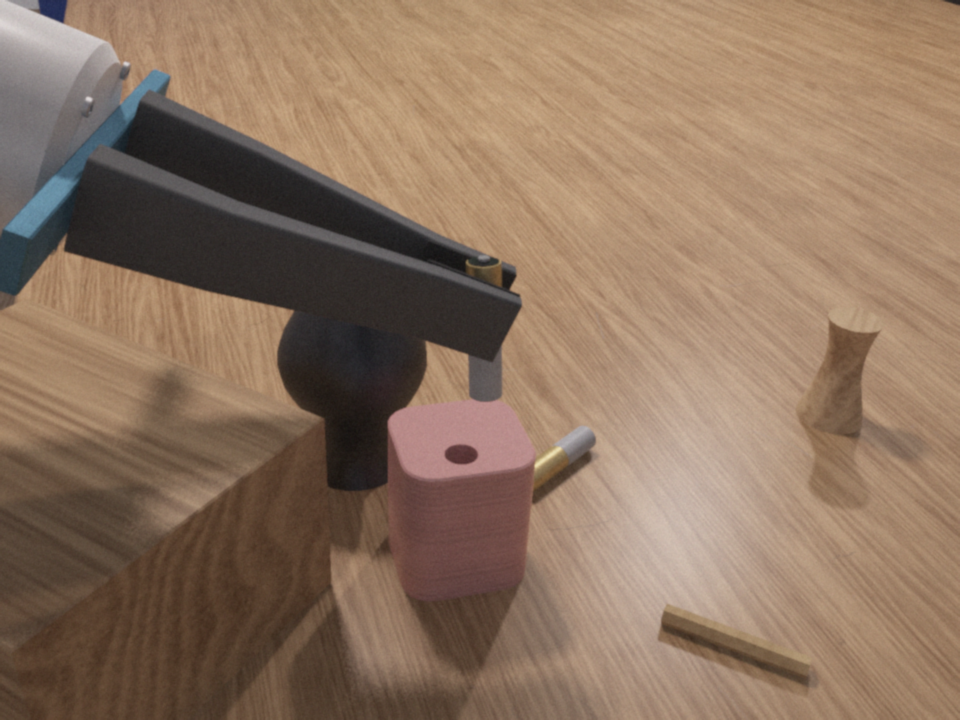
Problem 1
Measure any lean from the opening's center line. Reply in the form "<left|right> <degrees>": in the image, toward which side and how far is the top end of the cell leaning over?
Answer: left 4
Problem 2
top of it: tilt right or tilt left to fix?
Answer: right
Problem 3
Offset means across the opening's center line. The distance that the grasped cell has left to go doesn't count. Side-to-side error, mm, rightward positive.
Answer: 6.9 mm
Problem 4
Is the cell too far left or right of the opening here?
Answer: right
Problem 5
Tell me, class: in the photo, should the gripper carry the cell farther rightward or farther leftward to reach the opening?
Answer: It should carry it farther leftward.
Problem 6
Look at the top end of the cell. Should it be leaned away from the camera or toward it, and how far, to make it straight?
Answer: Toward the camera, 7 degrees
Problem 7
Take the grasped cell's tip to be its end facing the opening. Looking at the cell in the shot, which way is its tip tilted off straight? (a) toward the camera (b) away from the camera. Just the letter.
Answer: a
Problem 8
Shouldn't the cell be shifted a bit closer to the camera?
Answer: No
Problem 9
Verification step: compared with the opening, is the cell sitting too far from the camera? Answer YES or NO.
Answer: NO
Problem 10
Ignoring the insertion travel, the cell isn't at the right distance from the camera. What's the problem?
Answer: It's too close to the camera.
